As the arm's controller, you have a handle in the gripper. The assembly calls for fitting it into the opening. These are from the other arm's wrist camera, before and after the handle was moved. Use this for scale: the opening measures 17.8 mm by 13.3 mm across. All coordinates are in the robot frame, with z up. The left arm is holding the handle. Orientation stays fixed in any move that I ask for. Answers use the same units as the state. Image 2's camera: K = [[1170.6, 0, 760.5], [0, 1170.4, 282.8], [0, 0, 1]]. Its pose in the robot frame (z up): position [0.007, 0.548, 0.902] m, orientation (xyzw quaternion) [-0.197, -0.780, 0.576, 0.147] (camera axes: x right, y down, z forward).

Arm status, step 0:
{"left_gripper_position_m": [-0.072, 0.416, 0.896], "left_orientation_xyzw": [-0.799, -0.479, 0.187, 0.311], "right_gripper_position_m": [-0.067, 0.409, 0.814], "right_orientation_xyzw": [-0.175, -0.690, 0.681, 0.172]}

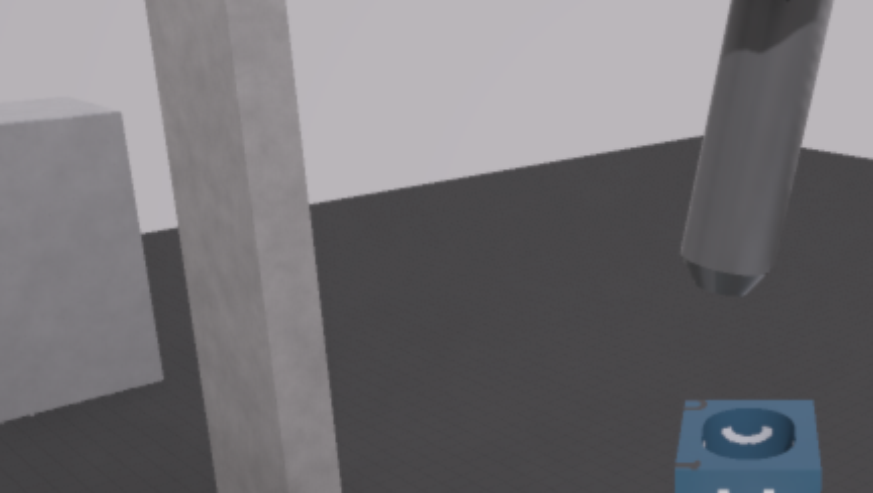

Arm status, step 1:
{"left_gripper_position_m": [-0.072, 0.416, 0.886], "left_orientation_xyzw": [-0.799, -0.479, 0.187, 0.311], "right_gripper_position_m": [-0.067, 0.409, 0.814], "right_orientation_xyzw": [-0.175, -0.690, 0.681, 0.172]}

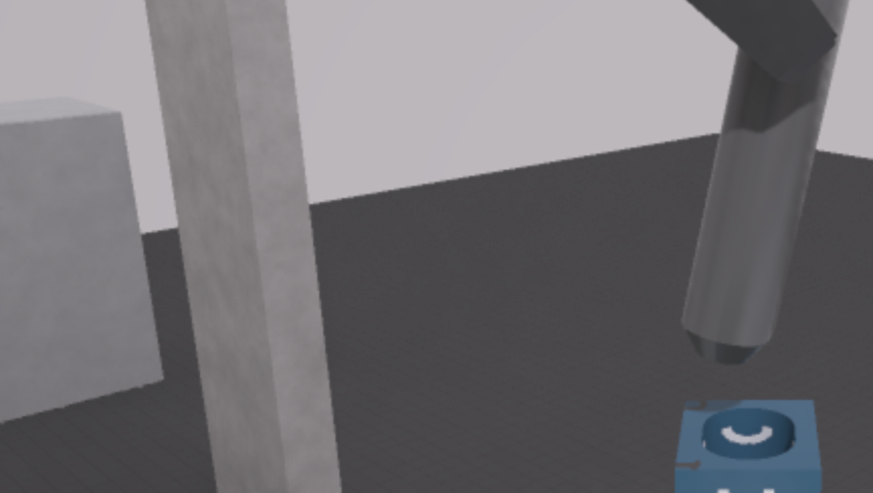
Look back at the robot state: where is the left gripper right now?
[-0.072, 0.416, 0.886]
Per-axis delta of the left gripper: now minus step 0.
[0.000, 0.000, -0.010]
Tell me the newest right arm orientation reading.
[-0.175, -0.690, 0.681, 0.172]
